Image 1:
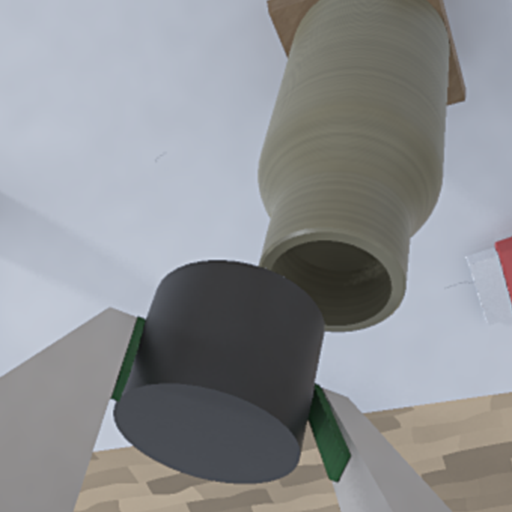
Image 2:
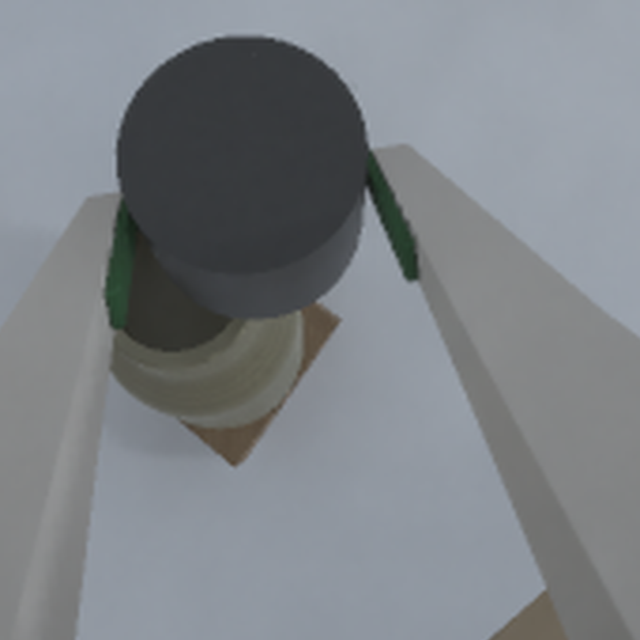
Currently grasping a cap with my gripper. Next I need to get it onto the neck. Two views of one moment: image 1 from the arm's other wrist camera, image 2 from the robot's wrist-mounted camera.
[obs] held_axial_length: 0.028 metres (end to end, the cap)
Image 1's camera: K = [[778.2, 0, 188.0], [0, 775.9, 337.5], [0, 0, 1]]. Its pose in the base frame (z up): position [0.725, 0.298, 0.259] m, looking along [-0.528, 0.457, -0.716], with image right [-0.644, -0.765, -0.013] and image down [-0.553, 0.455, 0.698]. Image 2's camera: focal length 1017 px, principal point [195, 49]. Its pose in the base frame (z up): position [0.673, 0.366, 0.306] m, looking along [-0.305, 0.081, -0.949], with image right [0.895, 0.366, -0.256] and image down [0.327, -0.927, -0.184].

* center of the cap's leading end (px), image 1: [238, 317]
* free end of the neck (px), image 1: [329, 285]
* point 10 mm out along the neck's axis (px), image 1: [323, 322]
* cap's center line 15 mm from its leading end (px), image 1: [221, 380]
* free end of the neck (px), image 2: [173, 275]
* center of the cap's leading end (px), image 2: [254, 211]
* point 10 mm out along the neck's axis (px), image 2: [165, 264]
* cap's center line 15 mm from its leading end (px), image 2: [247, 179]
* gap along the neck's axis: 11.9 mm
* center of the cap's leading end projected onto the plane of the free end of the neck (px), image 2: [258, 227]
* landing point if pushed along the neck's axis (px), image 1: [249, 275]
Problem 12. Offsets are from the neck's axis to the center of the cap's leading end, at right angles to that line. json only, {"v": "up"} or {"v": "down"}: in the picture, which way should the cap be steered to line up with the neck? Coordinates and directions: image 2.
{"v": "down"}
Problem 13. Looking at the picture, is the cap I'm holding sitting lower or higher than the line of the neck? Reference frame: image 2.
higher
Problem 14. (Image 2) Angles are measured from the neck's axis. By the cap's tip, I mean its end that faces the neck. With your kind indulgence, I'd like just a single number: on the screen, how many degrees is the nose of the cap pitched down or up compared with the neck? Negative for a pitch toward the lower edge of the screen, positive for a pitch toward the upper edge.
-4.1°
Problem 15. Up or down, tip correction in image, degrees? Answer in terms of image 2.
Up 4.1°
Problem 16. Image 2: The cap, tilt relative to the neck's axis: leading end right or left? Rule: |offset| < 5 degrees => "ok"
ok
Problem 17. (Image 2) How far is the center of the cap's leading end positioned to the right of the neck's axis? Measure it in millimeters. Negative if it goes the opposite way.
14.4
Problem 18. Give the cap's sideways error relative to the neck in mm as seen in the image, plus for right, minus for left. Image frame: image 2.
+14.4 mm
